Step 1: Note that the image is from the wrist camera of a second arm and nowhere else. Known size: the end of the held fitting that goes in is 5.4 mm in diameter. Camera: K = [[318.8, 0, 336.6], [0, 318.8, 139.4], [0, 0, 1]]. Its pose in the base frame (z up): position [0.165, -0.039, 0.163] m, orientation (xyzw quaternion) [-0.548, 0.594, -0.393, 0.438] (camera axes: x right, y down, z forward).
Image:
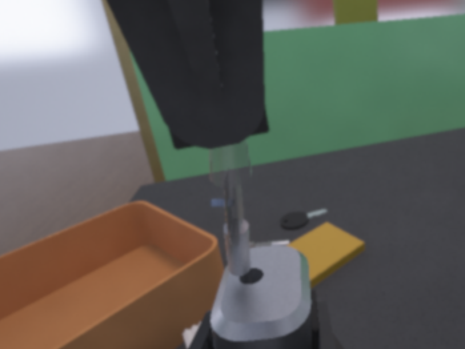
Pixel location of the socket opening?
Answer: [251, 275]
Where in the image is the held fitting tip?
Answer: [239, 267]
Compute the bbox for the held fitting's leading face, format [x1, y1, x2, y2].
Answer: [228, 258, 251, 276]
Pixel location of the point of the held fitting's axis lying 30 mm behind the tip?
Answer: [230, 171]
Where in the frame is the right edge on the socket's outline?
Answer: [263, 273]
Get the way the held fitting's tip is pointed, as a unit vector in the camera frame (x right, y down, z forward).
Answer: [-0.10, 0.85, 0.51]
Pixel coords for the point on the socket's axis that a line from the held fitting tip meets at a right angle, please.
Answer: [250, 264]
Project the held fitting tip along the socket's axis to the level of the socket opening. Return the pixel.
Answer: [241, 278]
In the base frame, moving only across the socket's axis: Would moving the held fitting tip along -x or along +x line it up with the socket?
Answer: +x
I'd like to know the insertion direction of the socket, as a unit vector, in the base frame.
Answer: [-0.01, 0.10, -0.99]
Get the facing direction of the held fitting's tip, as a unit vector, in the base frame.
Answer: [0.23, 0.18, -0.96]
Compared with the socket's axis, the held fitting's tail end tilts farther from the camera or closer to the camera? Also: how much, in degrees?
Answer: closer, 15°
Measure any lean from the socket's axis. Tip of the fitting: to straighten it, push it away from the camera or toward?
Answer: Toward
